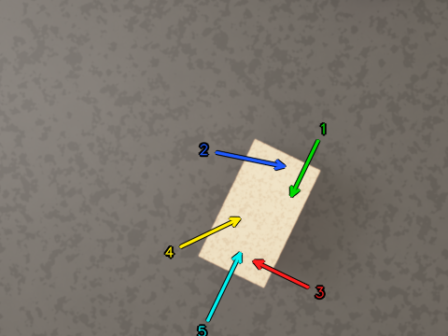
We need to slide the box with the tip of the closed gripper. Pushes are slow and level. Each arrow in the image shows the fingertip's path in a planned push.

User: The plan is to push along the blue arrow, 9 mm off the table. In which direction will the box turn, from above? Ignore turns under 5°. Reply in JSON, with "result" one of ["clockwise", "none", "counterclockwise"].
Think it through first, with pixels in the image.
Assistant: The push goes from [216, 152] to [283, 166].
In the image, it goes mostly right.
The center of mass is at [261, 209].
The push's line passes above the center of mass.
Pushing right, above the center of mass, turns it clockwise.
Answer: {"result": "clockwise"}
